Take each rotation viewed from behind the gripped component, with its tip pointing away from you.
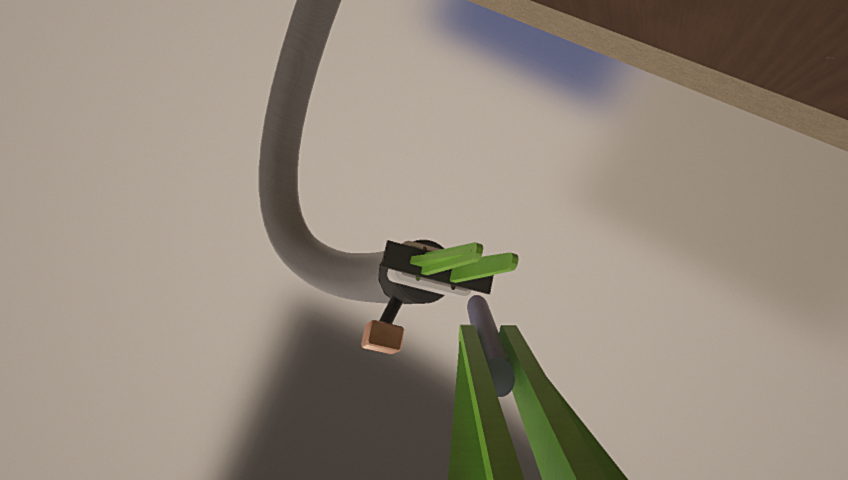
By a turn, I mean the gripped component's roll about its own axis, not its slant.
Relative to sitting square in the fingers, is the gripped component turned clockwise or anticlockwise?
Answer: Anticlockwise
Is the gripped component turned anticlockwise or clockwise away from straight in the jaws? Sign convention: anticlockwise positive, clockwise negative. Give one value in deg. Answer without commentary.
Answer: 13
